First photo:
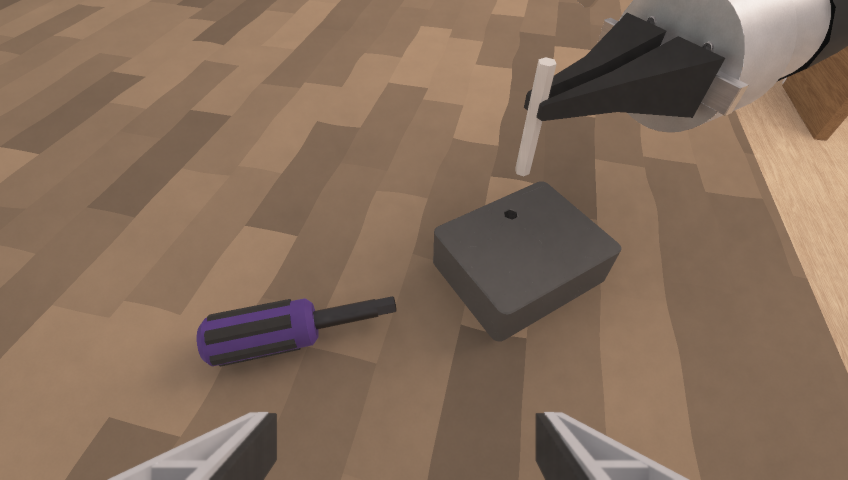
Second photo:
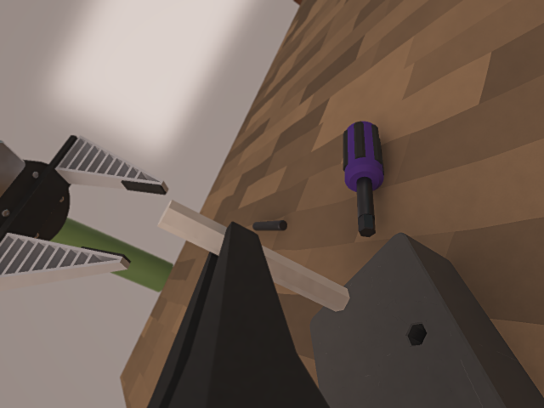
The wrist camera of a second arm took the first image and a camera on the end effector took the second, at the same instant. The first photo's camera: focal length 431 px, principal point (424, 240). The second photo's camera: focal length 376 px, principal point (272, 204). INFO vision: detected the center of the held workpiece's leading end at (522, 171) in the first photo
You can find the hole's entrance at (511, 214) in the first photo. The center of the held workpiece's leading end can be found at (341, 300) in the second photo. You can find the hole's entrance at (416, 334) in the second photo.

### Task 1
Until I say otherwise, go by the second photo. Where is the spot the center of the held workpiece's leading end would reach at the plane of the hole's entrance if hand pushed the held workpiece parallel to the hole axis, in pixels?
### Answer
(415, 336)

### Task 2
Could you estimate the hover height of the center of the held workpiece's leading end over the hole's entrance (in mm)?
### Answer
32.3 mm

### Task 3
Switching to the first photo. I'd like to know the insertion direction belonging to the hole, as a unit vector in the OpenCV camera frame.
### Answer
[-0.01, 0.66, 0.75]

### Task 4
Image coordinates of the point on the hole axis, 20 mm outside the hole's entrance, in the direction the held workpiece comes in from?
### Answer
(516, 188)

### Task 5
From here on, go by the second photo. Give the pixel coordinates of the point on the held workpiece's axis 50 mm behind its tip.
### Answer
(198, 229)

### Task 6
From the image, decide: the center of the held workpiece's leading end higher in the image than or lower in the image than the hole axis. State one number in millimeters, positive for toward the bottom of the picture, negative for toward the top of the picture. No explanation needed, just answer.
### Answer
0.8

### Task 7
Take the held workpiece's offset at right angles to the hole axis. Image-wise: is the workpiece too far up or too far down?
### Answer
Too far down

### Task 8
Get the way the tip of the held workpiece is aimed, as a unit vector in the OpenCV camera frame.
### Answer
[0.83, 0.46, 0.31]

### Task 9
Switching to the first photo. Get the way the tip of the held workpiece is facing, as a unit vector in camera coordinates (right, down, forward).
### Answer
[-0.01, 0.66, 0.75]

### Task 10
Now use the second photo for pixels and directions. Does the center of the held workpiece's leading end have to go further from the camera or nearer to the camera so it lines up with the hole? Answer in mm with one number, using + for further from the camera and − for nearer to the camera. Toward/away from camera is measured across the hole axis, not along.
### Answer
0.2

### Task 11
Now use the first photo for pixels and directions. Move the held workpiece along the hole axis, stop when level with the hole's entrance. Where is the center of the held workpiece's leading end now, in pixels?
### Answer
(512, 214)
